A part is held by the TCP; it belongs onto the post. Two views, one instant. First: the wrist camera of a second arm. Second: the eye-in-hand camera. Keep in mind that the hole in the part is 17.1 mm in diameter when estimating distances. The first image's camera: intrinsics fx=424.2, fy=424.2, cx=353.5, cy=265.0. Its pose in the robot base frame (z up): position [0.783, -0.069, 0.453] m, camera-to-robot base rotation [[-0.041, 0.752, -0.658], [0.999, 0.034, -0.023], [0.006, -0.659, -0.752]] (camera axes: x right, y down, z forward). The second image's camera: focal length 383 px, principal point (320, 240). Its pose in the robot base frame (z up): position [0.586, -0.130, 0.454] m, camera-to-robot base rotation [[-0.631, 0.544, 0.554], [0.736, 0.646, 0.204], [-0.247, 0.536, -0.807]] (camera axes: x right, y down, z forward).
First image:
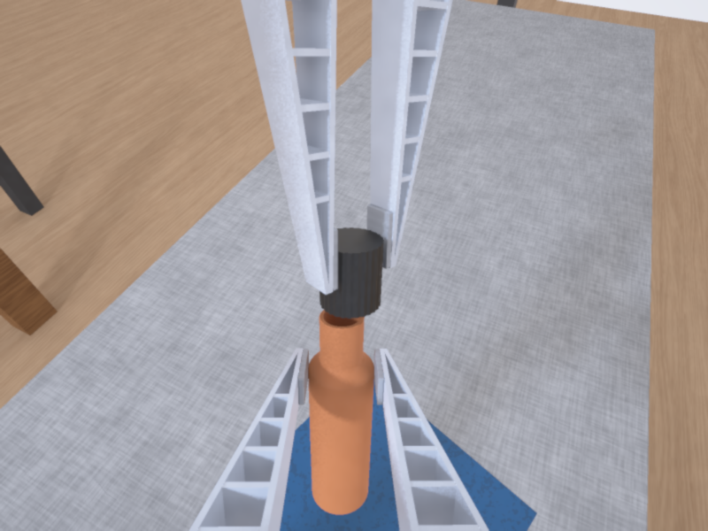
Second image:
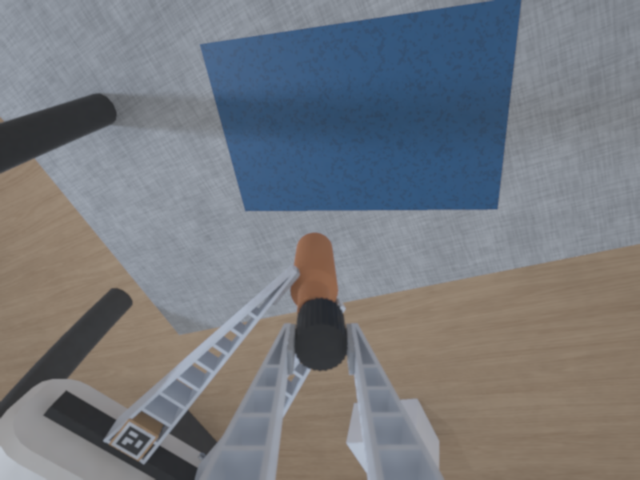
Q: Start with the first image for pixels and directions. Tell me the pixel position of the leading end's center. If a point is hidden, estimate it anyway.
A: (350, 301)

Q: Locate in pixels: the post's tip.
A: (341, 316)

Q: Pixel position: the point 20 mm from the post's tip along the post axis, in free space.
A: (342, 263)

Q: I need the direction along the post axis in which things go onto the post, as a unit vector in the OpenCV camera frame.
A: [-0.02, 0.90, 0.45]

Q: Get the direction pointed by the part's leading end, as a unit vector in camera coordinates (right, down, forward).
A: [-0.02, 0.89, 0.45]

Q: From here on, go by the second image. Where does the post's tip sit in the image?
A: (314, 311)

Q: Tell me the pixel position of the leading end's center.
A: (320, 318)

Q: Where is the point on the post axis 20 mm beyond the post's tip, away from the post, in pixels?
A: (313, 335)

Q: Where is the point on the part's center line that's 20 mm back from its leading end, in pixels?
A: (321, 343)

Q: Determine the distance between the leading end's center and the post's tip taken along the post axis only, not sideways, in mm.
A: 5.1 mm

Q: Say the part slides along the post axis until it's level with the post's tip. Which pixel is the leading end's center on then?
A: (320, 313)

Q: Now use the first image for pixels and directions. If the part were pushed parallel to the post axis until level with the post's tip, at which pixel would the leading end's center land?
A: (349, 314)

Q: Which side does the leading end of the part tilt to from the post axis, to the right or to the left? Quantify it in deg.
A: Right, 0.2°

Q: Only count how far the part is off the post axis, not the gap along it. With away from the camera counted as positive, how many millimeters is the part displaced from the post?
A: 1.2 mm

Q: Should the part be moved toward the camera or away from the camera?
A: toward the camera

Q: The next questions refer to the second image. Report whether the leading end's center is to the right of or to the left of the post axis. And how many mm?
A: Right, 2.9 mm

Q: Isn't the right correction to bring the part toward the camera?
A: Yes
